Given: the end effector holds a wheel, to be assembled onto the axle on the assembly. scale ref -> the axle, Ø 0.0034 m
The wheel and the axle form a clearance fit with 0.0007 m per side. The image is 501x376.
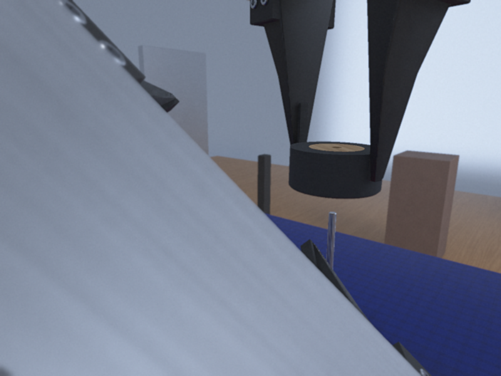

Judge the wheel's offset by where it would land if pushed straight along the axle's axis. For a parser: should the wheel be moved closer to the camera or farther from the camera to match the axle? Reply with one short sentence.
It should be moved closer to the camera.

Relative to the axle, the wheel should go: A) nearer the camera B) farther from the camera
A

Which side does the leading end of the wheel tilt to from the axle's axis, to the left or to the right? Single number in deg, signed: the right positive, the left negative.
-1
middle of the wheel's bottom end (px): [333, 186]
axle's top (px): [332, 212]
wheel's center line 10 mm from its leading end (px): [335, 165]
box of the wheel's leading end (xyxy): [288, 176, 380, 199]
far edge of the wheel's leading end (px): [334, 177]
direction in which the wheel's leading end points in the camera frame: [-0.01, 0.97, 0.25]
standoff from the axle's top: 11.5 mm
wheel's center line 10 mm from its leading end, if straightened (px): [334, 165]
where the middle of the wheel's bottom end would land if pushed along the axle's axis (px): [332, 210]
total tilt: 1°
